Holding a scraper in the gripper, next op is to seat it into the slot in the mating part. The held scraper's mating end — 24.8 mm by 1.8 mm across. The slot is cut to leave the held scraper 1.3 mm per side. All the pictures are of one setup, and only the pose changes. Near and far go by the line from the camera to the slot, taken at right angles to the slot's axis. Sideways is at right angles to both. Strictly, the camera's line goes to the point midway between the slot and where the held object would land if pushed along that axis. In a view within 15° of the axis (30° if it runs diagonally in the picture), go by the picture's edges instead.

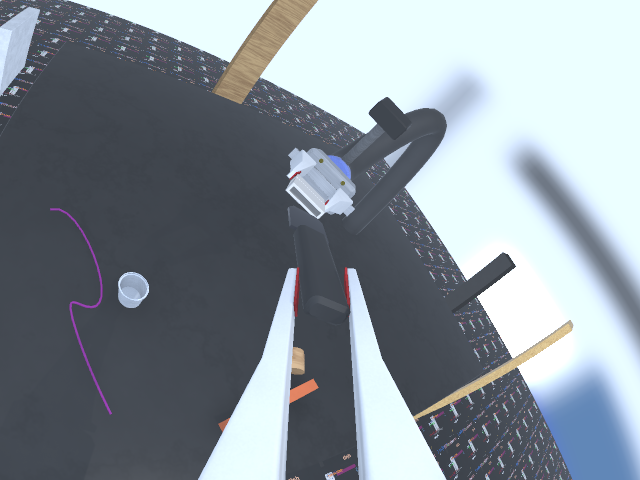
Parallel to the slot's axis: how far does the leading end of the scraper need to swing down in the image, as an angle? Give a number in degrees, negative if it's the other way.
5
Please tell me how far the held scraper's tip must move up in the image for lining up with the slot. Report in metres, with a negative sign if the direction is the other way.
0.003

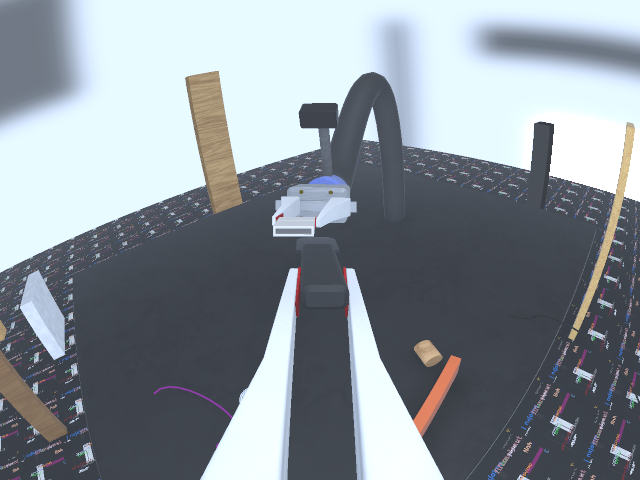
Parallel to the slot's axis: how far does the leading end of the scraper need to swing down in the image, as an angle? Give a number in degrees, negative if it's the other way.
-1
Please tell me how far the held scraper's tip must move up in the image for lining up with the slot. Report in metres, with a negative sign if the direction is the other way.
-0.001

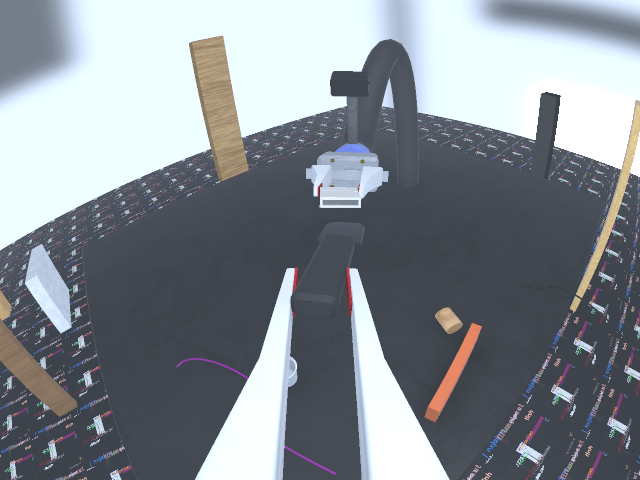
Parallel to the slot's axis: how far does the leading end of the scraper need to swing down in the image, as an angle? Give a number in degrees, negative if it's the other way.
0
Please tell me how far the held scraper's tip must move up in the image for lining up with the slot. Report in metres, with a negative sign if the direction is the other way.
0.006

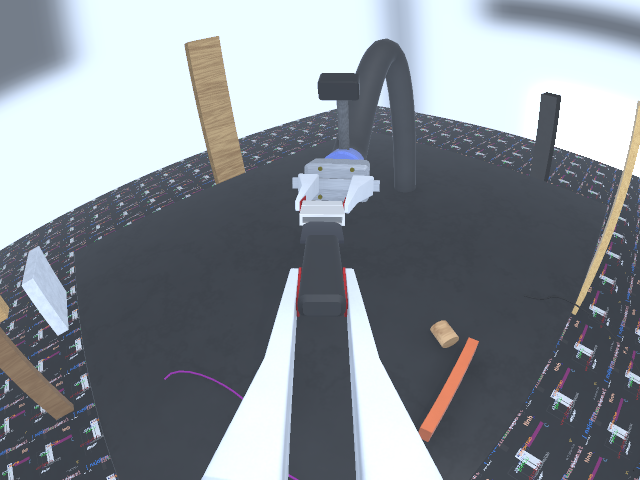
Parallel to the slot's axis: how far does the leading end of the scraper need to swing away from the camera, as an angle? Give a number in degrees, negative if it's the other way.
0
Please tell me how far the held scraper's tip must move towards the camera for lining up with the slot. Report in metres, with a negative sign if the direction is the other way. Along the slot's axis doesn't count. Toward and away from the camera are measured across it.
0.000

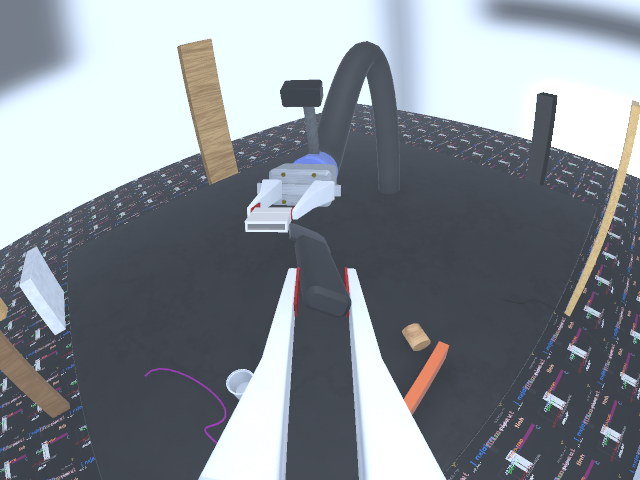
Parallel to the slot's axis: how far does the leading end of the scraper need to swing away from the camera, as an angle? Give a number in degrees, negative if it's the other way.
-5
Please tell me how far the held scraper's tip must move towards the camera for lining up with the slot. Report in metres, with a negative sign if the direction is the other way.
-0.013

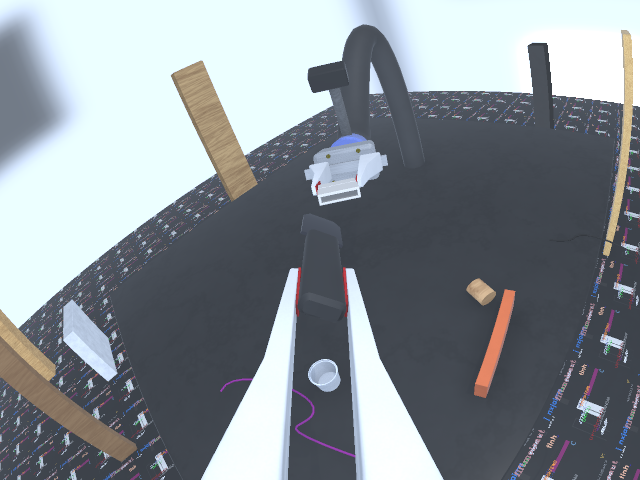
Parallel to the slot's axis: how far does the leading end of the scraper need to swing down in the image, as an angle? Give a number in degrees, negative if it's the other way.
2
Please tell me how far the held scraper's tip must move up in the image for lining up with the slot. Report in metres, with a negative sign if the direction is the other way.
0.010
